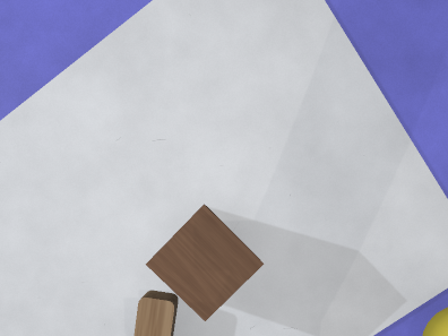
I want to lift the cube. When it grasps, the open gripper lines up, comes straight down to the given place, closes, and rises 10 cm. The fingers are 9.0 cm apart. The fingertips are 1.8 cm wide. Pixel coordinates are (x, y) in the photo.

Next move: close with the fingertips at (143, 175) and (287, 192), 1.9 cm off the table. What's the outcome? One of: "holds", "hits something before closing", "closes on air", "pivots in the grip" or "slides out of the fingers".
closes on air
